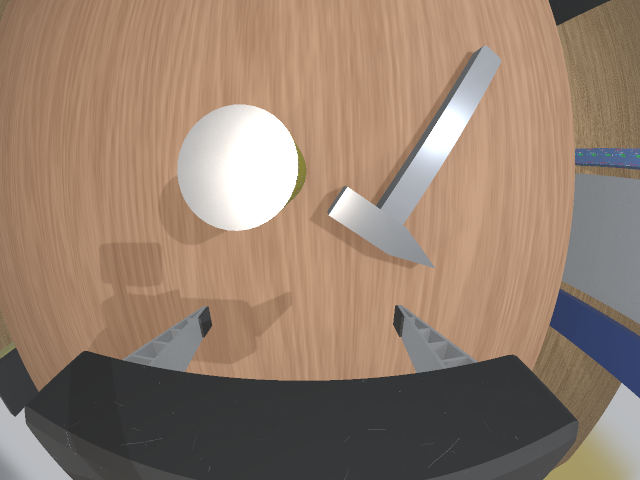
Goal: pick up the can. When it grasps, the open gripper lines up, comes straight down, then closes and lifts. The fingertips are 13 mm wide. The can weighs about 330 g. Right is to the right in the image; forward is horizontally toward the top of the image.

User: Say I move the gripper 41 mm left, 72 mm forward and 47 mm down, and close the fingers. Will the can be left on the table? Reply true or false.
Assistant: false
